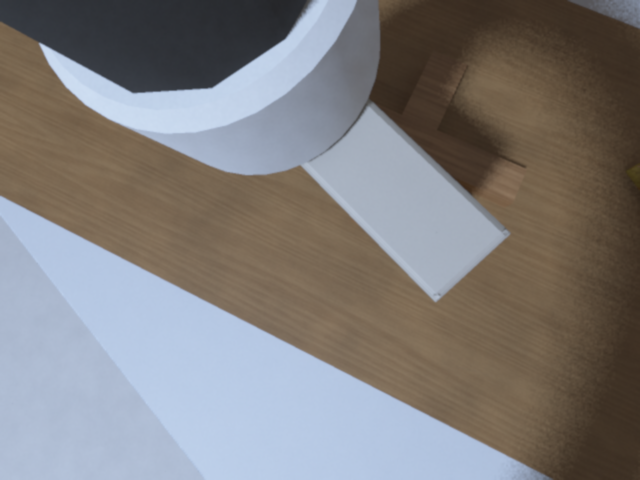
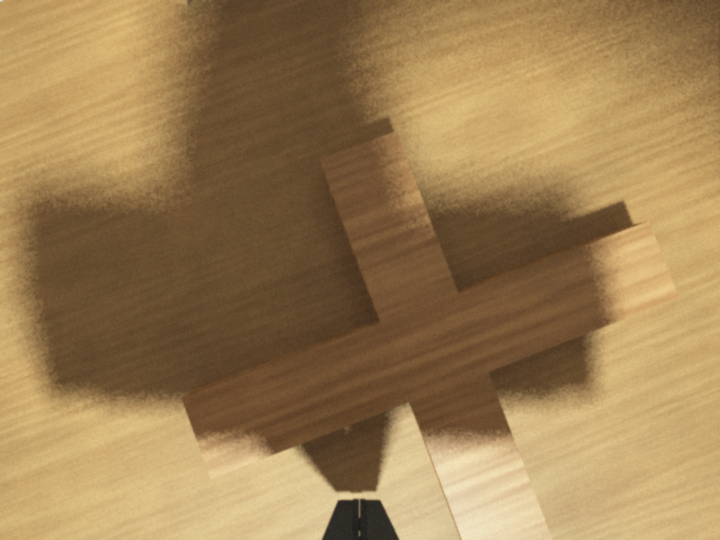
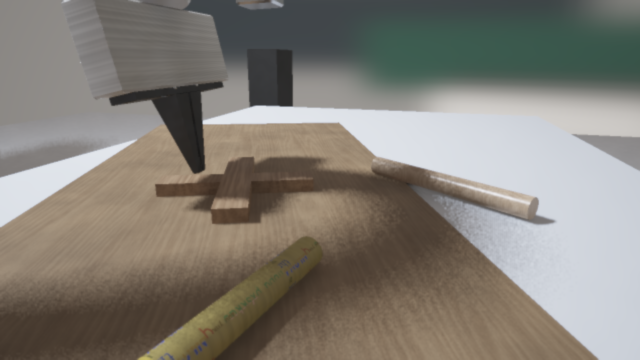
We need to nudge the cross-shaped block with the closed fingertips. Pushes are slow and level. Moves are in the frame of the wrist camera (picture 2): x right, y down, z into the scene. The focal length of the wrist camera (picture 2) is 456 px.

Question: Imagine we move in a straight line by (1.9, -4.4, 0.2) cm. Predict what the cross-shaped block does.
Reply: It slides along with almost no turn.

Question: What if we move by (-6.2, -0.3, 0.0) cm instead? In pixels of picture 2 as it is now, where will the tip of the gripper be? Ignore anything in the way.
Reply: (142, 497)

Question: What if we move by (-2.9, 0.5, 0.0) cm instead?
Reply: (257, 524)
